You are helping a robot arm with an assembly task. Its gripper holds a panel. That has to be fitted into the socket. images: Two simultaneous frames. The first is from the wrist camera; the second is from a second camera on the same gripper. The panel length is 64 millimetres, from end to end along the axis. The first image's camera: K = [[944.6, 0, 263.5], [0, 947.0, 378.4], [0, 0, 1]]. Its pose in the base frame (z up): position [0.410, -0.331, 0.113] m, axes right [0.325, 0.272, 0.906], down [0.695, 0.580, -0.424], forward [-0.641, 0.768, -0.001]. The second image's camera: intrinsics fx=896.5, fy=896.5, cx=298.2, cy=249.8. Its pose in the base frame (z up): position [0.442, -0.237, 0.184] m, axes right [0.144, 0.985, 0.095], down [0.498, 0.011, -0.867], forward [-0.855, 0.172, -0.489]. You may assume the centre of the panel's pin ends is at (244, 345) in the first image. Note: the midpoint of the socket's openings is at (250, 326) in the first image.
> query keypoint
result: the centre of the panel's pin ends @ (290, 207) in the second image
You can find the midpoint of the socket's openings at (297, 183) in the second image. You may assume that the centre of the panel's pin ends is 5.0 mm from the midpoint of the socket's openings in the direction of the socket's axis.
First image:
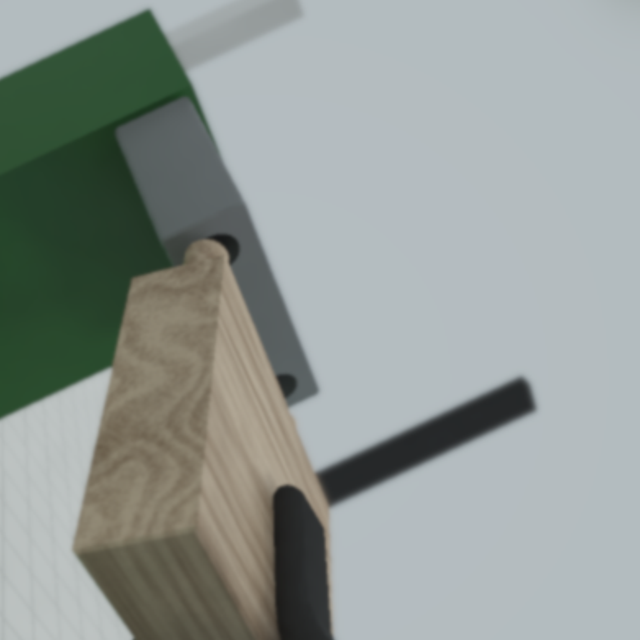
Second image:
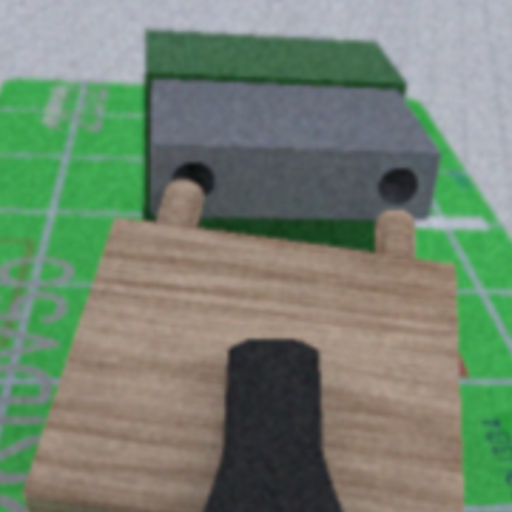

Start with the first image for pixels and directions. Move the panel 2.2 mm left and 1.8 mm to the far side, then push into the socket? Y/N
No. That move goes the wrong way. Swing the panel's tail end 17.5 degrees right and 12.3 degrees to the far side, pivoting on its leading end. Move the panel 2.2 mm right and 1.8 mm to the far side. Then slide it straight in.

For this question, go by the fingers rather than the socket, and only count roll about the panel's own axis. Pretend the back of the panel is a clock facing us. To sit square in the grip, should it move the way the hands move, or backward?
It should move backward, 3.0°.

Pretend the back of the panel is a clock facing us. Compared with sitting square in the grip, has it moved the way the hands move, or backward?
It has moved the way the hands move, 3.0°.

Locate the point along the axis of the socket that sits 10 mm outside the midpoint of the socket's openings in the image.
(269, 365)

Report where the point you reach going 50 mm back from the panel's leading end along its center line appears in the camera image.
(229, 585)

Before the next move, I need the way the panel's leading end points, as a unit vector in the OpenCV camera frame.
[0.03, -0.66, 0.75]

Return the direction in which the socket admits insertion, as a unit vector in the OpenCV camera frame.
[-0.32, -0.70, 0.64]

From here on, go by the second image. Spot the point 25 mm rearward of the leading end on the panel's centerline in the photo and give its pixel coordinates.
(275, 315)

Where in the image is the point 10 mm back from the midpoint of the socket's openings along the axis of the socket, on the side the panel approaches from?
(306, 209)

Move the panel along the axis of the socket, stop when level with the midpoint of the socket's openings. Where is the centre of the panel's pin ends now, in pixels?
(287, 194)

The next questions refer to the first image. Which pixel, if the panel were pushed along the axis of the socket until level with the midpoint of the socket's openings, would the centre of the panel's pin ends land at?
(236, 325)

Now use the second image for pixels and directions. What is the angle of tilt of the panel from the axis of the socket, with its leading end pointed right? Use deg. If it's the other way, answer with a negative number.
+17.3

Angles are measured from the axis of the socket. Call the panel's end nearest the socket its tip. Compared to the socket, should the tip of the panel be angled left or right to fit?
Left.

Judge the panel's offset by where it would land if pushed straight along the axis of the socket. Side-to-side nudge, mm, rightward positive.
2.5 mm
